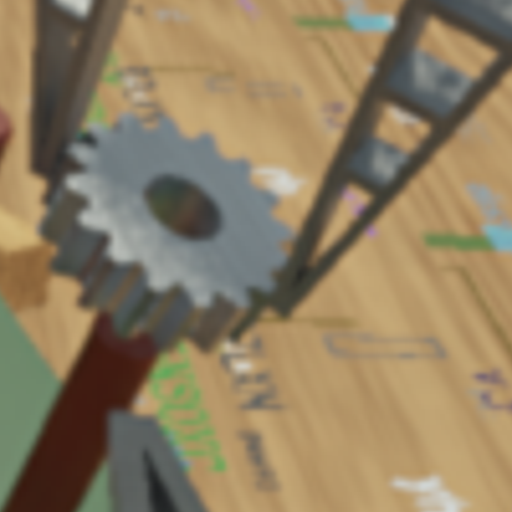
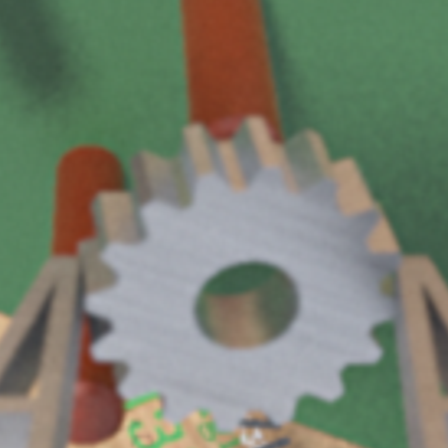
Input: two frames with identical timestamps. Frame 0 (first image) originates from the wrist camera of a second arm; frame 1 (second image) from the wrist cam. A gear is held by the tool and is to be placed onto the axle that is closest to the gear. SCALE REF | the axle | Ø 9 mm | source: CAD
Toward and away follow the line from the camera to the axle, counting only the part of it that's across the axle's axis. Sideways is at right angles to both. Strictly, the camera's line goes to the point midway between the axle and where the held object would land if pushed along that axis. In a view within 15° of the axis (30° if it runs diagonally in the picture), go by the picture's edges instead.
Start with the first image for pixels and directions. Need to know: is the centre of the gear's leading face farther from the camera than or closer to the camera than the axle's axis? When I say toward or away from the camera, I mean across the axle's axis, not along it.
closer

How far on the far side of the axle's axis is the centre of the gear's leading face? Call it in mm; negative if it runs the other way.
-2

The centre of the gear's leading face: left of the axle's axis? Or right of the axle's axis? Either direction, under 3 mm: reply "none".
none

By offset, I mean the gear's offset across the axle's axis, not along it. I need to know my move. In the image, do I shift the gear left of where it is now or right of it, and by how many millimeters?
Right of it, 2 mm
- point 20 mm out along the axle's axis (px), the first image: (196, 200)
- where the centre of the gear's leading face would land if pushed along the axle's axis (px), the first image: (114, 327)
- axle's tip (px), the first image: (134, 323)
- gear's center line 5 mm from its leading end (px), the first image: (170, 227)
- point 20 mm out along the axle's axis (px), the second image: (253, 283)
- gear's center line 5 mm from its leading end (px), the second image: (241, 284)
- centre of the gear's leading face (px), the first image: (150, 256)
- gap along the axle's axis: 12 mm
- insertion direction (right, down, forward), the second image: [-0.06, -0.58, 0.81]
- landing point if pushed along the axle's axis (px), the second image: (224, 184)
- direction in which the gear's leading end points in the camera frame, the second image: [-0.17, -0.56, 0.81]
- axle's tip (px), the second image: (239, 162)
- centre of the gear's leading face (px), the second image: (231, 253)

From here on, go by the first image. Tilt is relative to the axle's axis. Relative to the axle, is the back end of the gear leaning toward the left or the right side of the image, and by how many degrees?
Toward the right side, 6.1 degrees

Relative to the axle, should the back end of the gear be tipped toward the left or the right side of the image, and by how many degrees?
Toward the left side, 6.1 degrees

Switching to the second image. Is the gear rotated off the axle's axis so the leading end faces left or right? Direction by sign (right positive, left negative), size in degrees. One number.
-6.1
